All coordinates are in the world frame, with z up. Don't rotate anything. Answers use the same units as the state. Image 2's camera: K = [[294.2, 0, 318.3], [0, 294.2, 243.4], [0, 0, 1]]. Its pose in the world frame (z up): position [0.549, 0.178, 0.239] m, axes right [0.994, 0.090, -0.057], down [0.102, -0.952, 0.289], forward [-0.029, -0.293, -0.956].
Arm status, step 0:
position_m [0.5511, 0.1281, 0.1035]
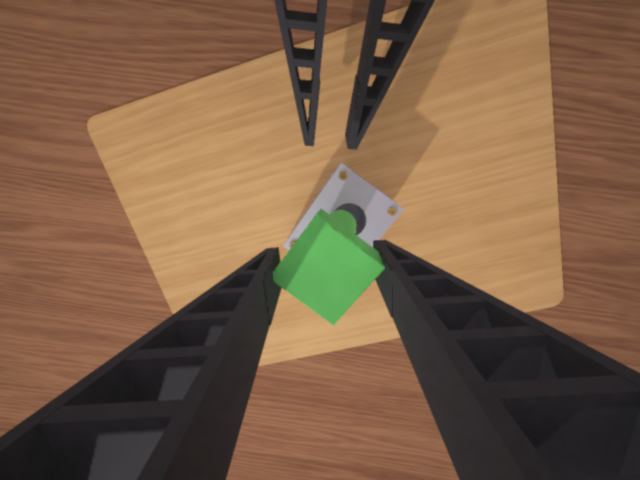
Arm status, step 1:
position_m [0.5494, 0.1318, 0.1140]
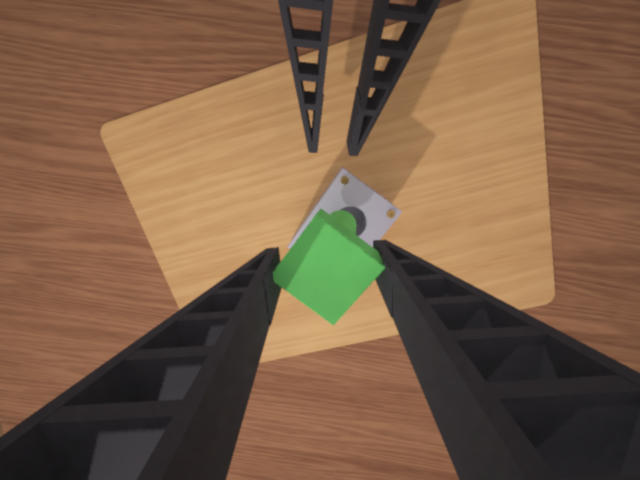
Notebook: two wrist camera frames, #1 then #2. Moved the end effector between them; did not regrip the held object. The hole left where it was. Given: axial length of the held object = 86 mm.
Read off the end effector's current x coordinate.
0.5494 m
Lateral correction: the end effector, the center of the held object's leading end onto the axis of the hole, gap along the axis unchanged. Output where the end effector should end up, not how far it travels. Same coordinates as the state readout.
[0.5561, 0.1311, 0.1140]
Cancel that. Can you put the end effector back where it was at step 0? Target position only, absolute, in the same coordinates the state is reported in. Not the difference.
[0.5511, 0.1281, 0.1035]
